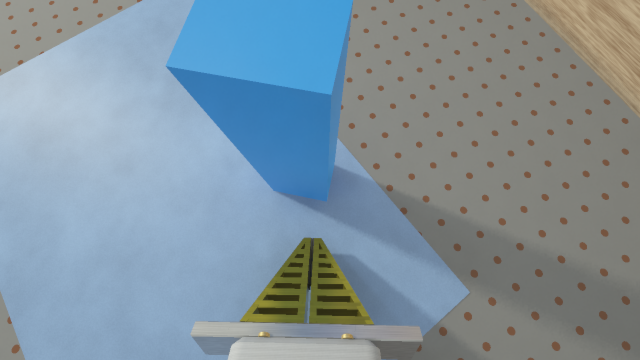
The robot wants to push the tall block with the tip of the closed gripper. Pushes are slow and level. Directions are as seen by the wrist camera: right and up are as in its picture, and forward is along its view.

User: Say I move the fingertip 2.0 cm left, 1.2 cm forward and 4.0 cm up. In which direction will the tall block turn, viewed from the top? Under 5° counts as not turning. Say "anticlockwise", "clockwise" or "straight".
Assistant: clockwise

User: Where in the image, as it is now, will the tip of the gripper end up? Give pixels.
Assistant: [283, 176]

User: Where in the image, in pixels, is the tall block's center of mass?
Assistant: [294, 141]
